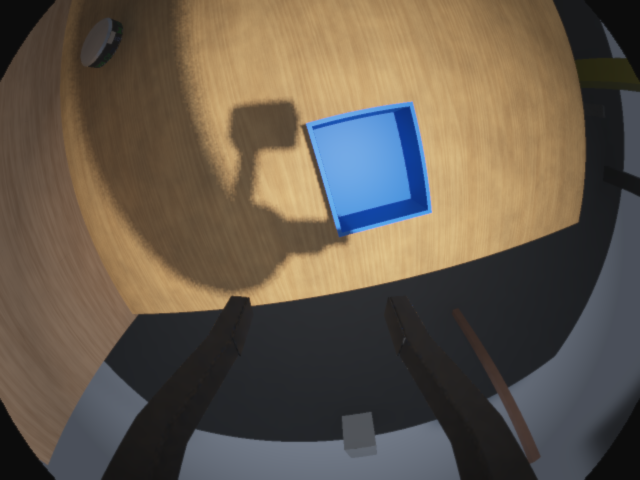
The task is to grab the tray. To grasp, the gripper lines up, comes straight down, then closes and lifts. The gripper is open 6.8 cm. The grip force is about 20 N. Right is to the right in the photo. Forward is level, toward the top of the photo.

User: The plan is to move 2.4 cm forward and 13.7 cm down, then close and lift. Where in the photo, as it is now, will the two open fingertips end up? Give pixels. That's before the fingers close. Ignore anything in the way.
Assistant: [284, 196] and [351, 196]

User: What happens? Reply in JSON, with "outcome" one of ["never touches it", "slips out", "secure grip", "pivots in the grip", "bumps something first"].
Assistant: {"outcome": "secure grip"}
